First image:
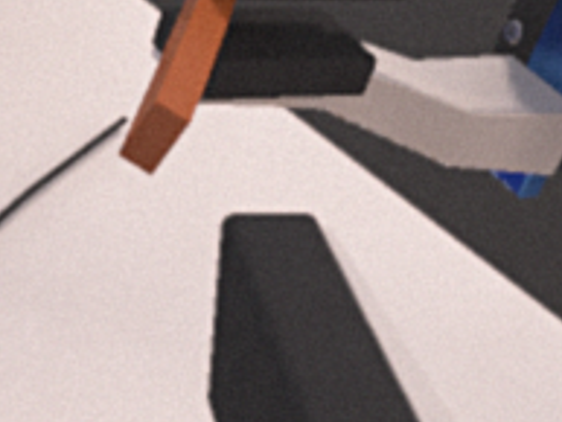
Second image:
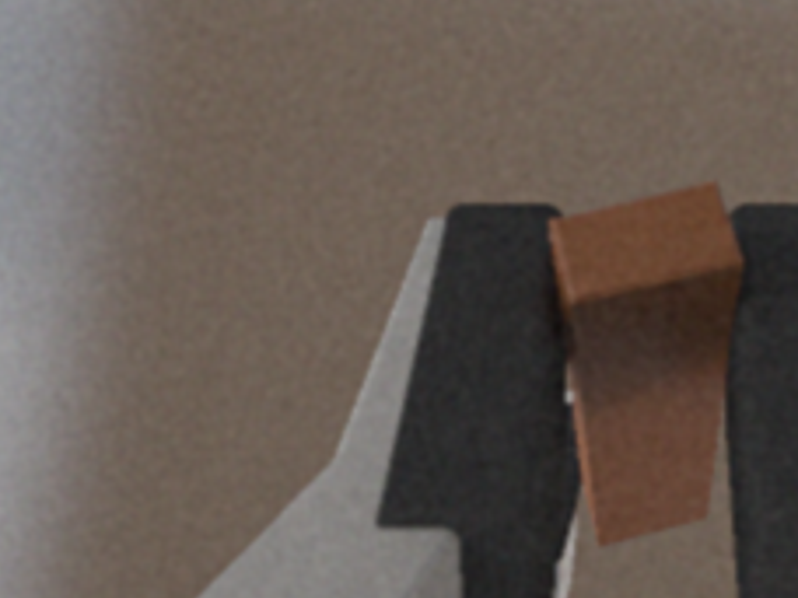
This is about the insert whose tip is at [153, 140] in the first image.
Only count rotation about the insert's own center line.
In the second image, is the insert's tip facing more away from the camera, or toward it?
away

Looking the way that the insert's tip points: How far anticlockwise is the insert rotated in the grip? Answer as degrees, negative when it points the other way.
15

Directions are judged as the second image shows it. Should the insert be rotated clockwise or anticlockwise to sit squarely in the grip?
clockwise

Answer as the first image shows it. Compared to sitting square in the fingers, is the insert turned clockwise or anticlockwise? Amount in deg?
clockwise, 15 deg

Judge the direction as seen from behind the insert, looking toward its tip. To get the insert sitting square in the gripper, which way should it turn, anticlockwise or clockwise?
clockwise

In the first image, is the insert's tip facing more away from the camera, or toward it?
toward
